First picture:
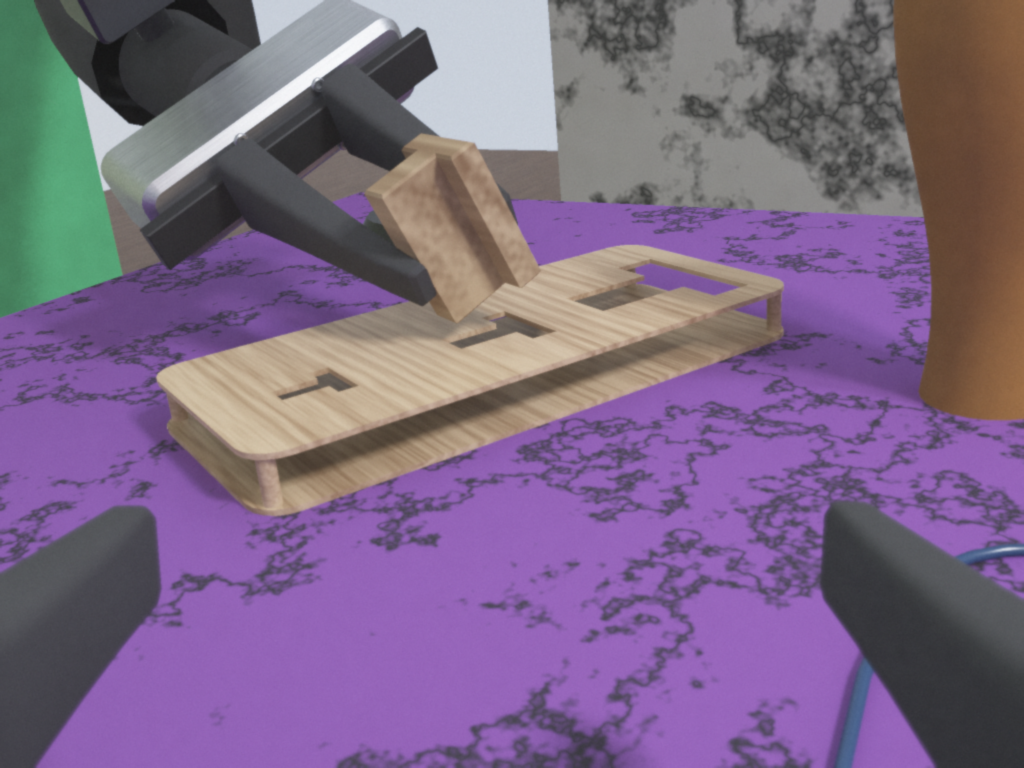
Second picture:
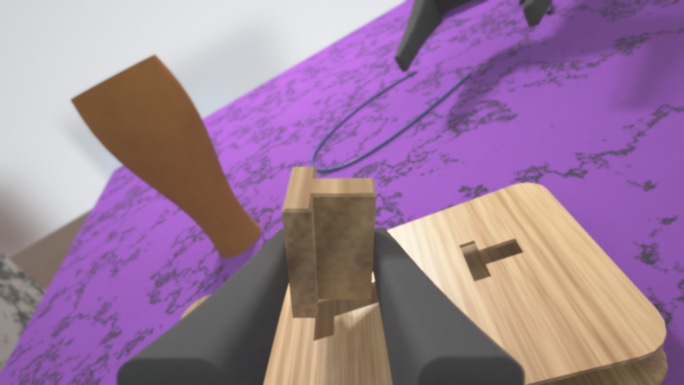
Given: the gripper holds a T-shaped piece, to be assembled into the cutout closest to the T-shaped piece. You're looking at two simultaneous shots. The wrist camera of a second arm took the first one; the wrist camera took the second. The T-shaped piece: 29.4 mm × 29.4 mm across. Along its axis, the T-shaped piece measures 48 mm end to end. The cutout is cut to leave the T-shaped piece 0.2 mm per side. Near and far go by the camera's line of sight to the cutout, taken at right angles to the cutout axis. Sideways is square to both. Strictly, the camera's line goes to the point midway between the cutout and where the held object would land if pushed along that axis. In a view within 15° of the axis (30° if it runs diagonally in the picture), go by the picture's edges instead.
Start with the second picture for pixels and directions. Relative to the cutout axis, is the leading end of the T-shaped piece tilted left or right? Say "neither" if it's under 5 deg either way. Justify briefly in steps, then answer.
Leading end at (333, 289)
30 mm back along its center line: (332, 229)
If it were straight, that would be at (297, 235)
The difference has a component of 32.1 px right
At about 2.78 px/mm, that's 32.1 / 2.78 = 11.5 mm
Its upper end leans asin(11.5 / 30) = 23° that way, so its leading end points left
Answer: Left
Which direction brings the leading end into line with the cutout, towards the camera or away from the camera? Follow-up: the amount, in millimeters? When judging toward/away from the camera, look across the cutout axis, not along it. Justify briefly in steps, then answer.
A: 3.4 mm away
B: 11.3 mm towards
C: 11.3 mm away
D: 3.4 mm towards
The second picture: leading end at (333, 289), cutout at (346, 301)
The first picture: leading end at (481, 292), cutout at (491, 332)
Let g be the gap along the axis, d the offset away from the second picture's camera, and s the offset to the right in the second picture
s ≈ -2.0 mm
In the second picture it looks 6.7 mm out along the axis: 0.74 g + 0.67 d + 0.01 s = 6.7
In the first picture it looks 12.7 mm out along the axis: 0.95 g - 0.18 d - 0.27 s = 12.7
Solving: g = 12.2 mm, d = -3.4 mm
Answer: A
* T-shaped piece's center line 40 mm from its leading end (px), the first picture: (422, 187)
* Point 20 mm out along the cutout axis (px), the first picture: (485, 271)
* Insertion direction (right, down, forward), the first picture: [0.08, 0.93, 0.37]
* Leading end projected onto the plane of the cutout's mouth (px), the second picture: (346, 309)
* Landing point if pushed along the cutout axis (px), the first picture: (485, 329)
